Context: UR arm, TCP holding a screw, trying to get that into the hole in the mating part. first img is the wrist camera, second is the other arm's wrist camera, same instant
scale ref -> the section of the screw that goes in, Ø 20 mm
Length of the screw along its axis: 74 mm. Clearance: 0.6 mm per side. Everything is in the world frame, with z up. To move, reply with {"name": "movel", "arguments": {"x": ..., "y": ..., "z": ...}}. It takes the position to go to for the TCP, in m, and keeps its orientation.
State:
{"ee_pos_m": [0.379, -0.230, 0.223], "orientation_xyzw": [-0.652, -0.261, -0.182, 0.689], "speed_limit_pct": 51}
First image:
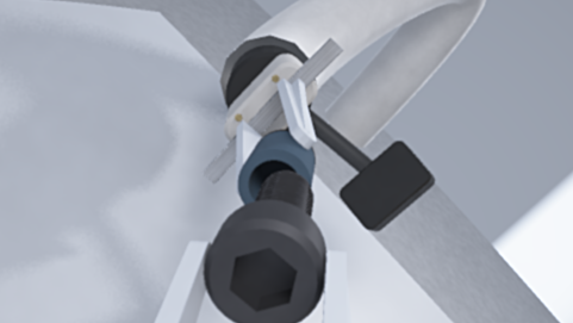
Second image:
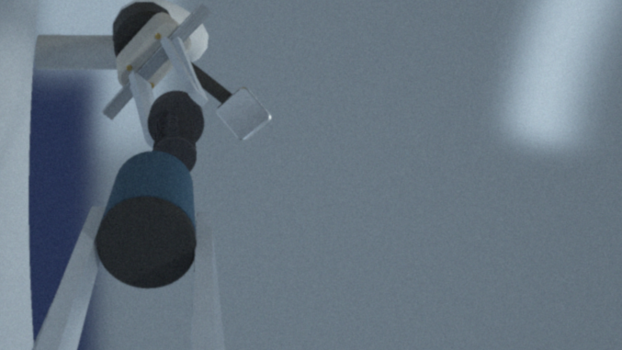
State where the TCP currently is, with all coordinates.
[0.379, -0.230, 0.223]
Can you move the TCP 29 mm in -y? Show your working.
Now at [0.379, -0.230, 0.223]
Move by [0.000, -0.029, 0.000]
x: 0.379 + 0.000 = 0.379
y: -0.230 - 0.029 = -0.259
z: 0.223 + 0.000 = 0.223
So: {"name": "movel", "arguments": {"x": 0.379, "y": -0.259, "z": 0.223}}
